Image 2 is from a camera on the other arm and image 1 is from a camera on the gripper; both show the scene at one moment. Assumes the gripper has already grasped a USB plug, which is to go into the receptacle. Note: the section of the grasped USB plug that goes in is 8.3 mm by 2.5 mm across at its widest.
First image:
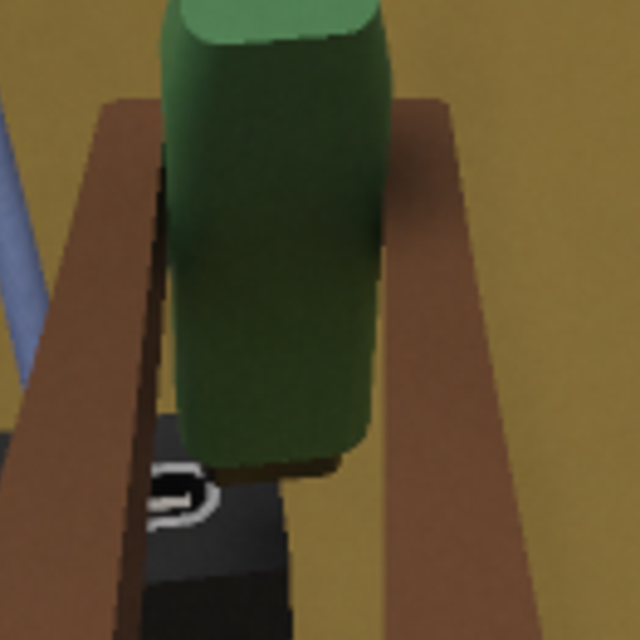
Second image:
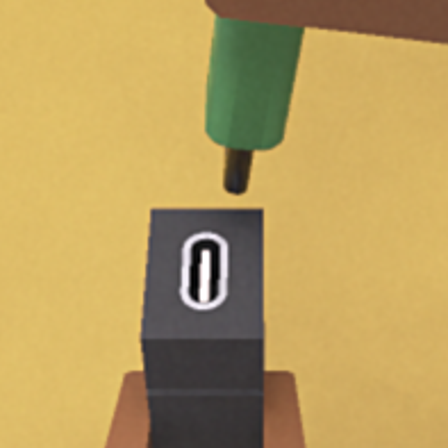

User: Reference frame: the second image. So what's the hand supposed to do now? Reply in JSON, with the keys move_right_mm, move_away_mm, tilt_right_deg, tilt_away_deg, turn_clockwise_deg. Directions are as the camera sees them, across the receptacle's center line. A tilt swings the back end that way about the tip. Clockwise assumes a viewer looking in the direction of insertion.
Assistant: {"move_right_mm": -3.5, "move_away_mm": -7.8, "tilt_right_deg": -8, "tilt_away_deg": 1, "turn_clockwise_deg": 0}
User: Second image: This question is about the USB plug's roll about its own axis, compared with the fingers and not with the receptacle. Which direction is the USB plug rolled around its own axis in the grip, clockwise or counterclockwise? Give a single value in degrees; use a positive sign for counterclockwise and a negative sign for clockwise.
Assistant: 8
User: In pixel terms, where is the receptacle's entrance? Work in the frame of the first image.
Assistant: (134,498)
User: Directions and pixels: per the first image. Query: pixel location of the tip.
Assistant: (271,464)
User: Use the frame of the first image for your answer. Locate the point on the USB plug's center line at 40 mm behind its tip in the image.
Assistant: (276,57)
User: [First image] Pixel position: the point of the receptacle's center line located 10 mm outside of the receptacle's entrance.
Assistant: (127,397)
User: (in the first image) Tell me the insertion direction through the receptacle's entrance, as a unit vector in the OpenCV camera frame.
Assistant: [-0.02, 0.72, 0.69]
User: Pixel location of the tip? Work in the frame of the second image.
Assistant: (235,167)
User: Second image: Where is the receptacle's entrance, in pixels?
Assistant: (204,270)
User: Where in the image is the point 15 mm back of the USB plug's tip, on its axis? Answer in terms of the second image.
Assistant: (254,47)
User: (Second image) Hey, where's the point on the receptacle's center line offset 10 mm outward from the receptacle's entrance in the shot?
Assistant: (200,198)
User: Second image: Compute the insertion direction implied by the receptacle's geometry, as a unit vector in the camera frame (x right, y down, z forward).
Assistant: [0.00, 0.64, 0.76]
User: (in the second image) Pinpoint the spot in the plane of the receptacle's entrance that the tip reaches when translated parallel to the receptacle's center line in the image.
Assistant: (236,213)
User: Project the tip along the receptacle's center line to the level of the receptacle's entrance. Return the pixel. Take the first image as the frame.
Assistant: (272,528)
